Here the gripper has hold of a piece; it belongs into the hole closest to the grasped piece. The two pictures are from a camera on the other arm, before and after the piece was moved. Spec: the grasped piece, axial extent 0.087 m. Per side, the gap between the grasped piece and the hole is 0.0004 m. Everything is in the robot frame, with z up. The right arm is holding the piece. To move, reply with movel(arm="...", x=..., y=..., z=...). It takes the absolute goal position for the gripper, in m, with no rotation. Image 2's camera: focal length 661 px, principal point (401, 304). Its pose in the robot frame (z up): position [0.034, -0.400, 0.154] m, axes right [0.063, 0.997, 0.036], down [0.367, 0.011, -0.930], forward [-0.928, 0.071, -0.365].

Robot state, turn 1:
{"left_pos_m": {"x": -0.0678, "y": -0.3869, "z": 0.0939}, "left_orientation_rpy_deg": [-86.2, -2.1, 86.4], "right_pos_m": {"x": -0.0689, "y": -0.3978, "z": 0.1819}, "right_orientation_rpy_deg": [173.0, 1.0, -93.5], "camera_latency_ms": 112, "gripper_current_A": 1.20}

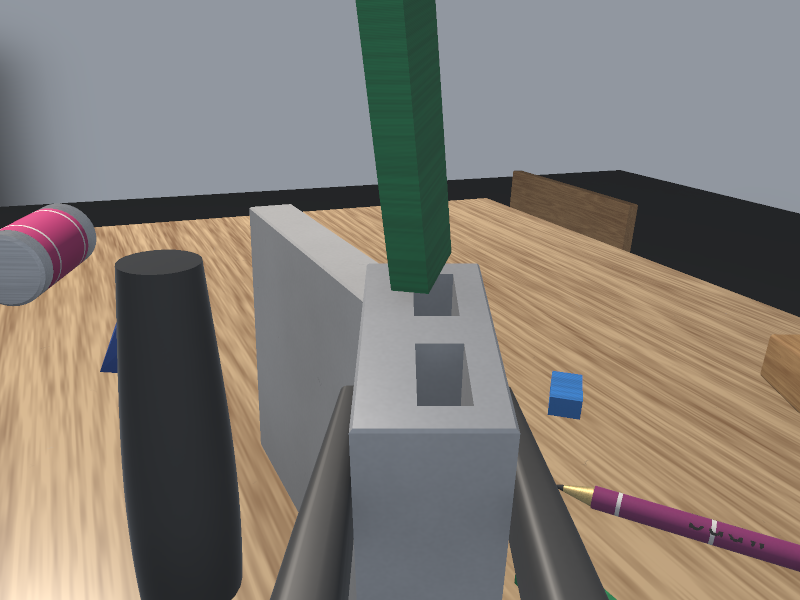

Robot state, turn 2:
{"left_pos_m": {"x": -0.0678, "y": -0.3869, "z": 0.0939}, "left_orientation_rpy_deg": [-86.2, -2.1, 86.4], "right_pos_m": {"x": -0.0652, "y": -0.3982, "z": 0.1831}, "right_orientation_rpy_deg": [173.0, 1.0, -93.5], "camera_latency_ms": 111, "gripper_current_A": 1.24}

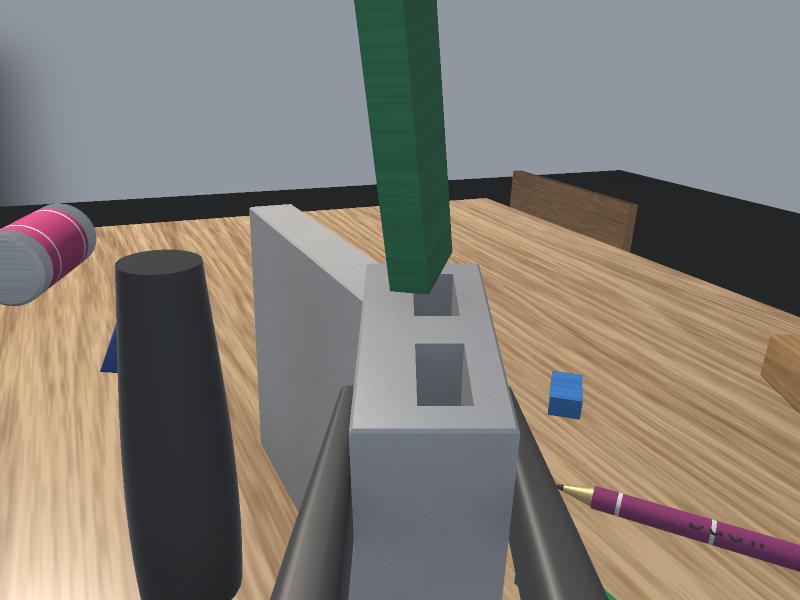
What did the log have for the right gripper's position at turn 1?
{"x": -0.0689, "y": -0.3978, "z": 0.1819}
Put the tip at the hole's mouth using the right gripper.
movel(arm="right", x=-0.0651, y=-0.3958, z=0.1788)
